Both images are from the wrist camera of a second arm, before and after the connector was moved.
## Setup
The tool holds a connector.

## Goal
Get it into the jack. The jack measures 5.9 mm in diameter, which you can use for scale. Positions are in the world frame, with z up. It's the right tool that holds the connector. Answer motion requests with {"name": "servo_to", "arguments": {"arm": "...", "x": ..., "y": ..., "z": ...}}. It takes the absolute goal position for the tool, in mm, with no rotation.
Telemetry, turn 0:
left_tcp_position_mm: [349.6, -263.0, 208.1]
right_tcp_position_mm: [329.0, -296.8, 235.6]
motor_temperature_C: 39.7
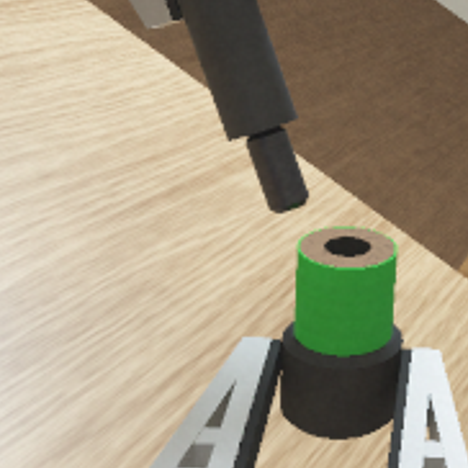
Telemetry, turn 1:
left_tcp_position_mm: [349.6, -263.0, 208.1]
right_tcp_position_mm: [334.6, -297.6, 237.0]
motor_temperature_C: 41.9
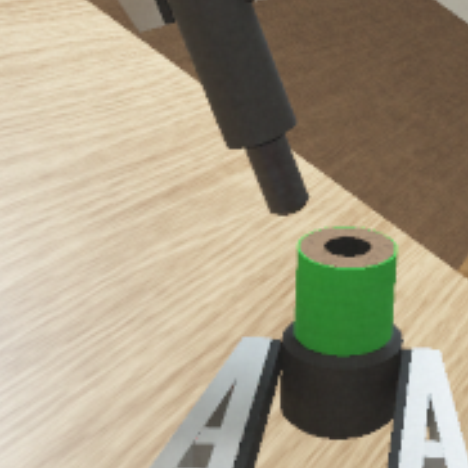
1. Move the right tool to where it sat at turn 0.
{"name": "servo_to", "arguments": {"arm": "right", "x": 329.0, "y": -296.8, "z": 235.6}}
